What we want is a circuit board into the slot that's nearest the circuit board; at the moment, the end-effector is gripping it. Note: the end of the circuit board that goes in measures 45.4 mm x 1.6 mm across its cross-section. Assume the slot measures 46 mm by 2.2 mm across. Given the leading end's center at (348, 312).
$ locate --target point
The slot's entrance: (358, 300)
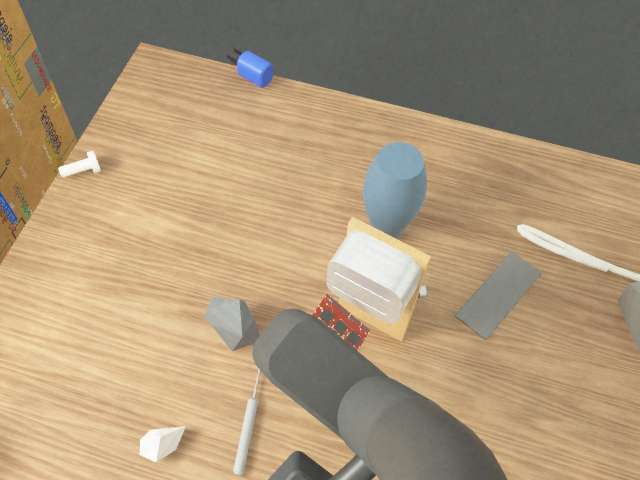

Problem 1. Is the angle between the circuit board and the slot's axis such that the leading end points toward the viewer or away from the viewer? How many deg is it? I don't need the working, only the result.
Toward, 5 degrees

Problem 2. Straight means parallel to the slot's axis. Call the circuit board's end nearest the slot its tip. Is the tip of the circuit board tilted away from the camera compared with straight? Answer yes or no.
no

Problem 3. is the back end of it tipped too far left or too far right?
left

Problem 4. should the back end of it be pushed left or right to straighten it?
right

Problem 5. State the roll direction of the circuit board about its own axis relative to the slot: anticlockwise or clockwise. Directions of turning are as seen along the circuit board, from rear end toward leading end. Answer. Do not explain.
Clockwise

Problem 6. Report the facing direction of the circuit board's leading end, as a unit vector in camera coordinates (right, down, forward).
[0.55, -0.75, 0.37]

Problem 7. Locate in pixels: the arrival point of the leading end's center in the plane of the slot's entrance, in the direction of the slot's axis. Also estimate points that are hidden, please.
(357, 299)

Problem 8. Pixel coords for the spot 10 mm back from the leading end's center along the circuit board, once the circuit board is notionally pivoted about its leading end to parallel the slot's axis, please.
(342, 322)

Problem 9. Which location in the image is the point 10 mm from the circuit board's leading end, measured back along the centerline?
(341, 322)

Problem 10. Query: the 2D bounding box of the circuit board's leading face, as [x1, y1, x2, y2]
[327, 293, 370, 330]

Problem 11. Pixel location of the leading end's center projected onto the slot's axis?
(350, 313)
